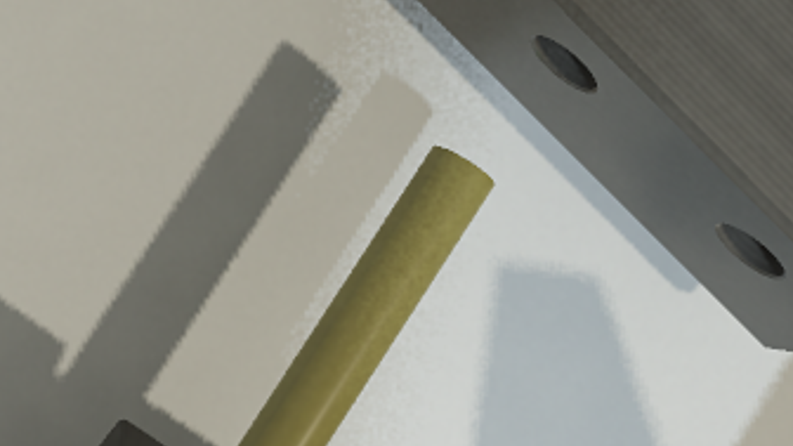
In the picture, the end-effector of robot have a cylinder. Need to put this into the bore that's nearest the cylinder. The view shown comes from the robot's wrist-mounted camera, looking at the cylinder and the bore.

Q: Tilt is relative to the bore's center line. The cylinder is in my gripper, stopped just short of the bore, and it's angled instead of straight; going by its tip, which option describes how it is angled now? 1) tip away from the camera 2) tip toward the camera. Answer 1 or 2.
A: 2
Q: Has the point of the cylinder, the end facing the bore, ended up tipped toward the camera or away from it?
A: Toward the camera
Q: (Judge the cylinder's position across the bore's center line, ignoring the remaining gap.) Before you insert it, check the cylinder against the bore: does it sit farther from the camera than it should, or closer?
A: Farther
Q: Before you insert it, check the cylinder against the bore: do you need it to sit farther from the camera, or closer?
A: Closer
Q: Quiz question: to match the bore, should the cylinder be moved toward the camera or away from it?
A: Toward it
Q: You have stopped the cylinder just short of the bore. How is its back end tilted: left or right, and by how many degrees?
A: Right, 9°
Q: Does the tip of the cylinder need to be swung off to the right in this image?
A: Yes.
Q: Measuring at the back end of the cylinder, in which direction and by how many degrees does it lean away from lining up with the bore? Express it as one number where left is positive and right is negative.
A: -9°
